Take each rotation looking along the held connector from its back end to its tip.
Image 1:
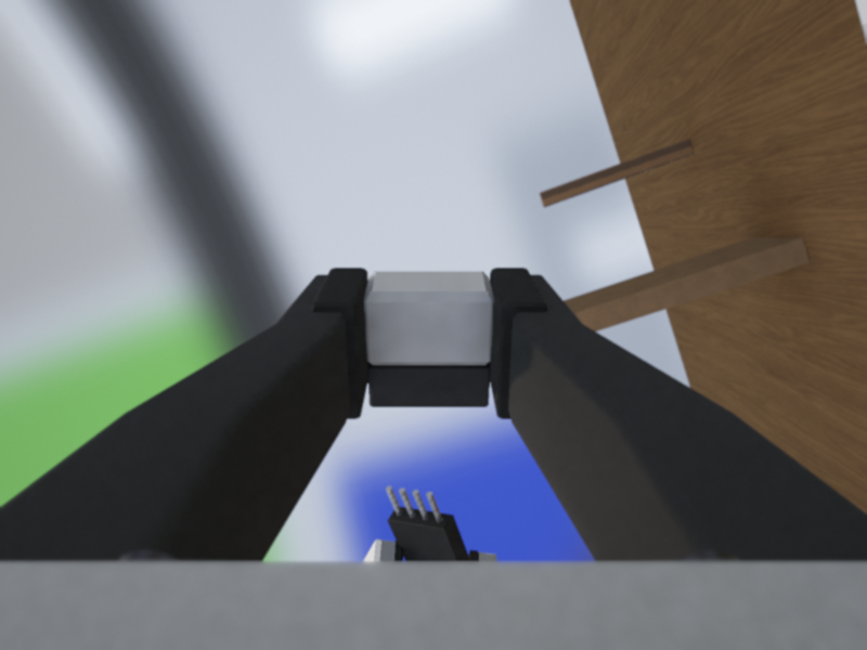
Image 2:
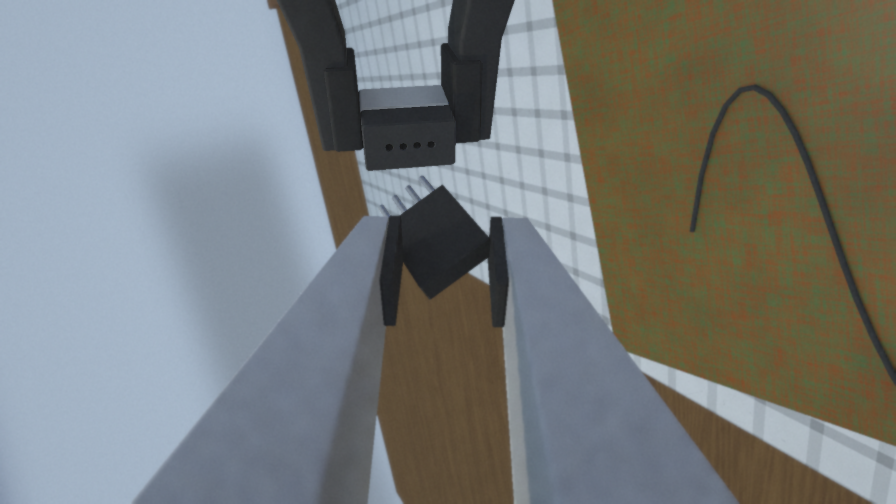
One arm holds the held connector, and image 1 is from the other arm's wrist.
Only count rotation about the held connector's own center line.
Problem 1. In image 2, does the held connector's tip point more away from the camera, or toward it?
away
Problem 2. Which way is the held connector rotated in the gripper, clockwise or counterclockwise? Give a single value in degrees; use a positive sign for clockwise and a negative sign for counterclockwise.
-26
